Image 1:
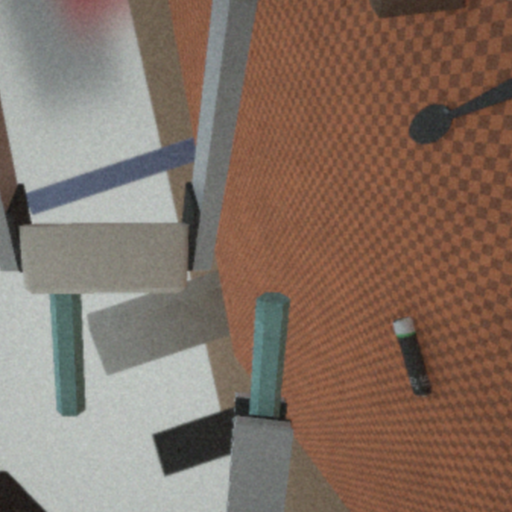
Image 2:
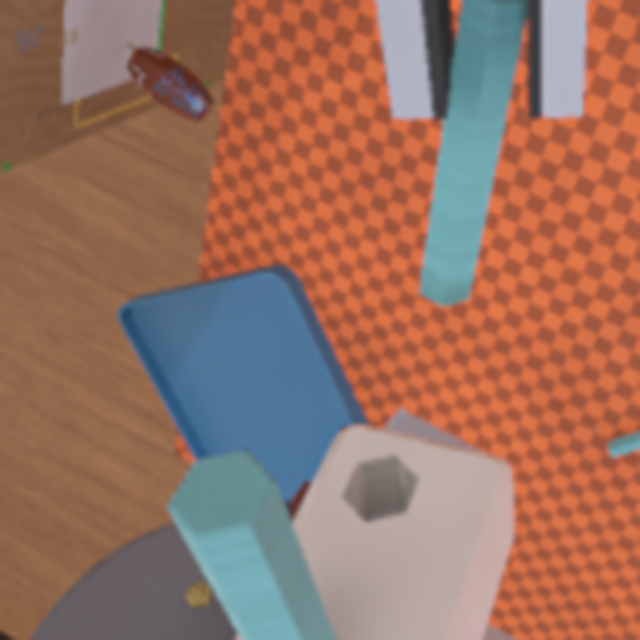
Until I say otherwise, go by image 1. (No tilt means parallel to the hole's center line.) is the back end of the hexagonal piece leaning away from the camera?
yes

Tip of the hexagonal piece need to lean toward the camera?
No

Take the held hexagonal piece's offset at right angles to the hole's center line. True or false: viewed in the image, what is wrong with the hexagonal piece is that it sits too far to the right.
True

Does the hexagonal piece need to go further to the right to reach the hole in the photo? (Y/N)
N

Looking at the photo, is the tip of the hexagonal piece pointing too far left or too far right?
It's pointing too far left.

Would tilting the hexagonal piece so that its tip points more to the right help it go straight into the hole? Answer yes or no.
yes
